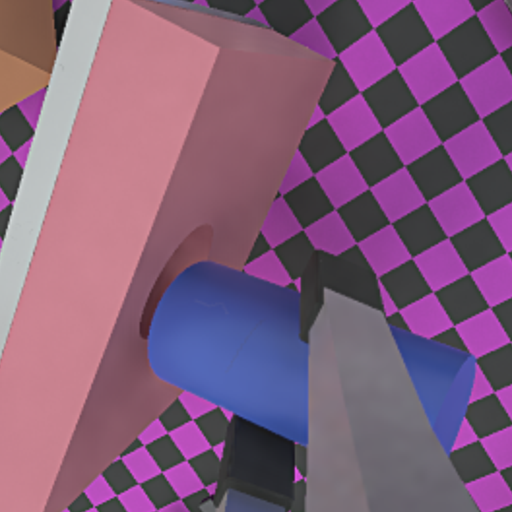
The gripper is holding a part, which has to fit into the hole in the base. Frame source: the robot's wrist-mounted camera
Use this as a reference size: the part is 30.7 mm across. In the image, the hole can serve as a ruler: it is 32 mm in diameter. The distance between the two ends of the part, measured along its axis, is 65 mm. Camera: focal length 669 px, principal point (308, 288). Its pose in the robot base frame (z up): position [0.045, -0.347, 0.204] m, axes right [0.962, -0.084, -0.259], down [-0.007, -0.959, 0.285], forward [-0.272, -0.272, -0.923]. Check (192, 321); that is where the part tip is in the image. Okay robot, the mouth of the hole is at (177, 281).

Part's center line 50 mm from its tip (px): (380, 399)
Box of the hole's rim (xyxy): [139, 223, 212, 339]
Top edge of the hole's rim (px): (211, 225)
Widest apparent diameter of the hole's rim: 132 px
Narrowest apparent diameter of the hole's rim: 36 px
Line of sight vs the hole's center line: 74.6°
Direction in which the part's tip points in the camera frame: [-0.86, -0.30, 0.41]
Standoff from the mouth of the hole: 8 mm
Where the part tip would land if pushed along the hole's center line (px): (163, 305)
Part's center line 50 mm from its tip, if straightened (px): (375, 425)
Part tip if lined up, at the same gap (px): (206, 297)
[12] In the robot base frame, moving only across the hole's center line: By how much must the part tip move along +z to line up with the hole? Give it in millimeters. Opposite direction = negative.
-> -3
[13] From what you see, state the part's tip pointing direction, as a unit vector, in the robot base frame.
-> [-0.94, 0.25, -0.24]
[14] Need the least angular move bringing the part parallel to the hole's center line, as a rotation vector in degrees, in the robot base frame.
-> [7, 12, -15]
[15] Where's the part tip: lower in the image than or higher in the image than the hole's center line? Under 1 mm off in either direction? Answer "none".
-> Lower
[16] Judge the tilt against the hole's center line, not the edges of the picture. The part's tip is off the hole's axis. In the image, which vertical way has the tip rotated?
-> Down
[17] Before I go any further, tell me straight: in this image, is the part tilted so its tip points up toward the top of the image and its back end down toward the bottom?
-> No
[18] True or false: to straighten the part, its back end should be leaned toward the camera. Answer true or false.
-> false
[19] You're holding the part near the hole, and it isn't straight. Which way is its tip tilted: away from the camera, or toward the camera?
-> away
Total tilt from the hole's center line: 20.8°
